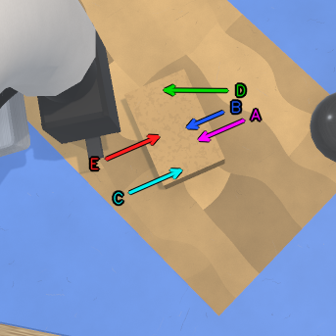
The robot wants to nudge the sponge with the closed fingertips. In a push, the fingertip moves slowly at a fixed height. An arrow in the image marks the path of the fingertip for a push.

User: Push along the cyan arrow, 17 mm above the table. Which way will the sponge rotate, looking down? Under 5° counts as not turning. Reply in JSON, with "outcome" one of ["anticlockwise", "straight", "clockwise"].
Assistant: {"outcome": "anticlockwise"}
